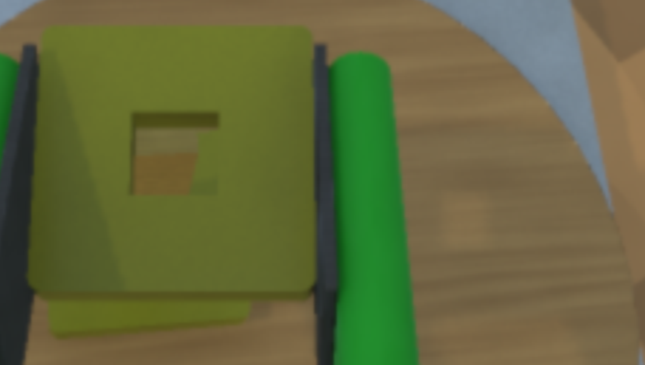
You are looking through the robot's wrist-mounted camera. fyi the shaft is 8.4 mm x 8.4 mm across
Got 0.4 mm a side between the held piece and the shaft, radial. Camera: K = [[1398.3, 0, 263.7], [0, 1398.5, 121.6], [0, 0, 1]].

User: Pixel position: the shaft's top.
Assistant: x=160, y=120
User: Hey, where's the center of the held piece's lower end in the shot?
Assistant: x=177, y=168
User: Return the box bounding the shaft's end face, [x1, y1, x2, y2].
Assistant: [121, 85, 198, 156]
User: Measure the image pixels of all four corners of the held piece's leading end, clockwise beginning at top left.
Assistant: x=48, y=43, x=311, y=43, x=314, y=302, x=34, y=302
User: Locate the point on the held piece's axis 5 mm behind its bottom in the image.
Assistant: x=174, y=154
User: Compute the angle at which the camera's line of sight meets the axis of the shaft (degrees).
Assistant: 21°
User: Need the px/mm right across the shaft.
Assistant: 8.5
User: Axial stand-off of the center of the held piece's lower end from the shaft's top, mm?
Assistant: 11.5 mm
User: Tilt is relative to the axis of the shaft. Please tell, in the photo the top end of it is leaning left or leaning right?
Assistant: left
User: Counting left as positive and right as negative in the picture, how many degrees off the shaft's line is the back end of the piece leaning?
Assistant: 7°
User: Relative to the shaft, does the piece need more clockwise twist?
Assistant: No.
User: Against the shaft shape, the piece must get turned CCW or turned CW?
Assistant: CCW
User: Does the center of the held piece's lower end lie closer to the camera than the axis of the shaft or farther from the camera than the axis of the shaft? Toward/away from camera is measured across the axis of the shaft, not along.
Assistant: closer
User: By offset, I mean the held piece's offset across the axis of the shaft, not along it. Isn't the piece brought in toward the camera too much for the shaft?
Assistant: Yes
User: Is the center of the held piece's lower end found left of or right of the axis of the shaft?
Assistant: right
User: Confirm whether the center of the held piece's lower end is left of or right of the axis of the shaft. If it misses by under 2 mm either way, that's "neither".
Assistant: right
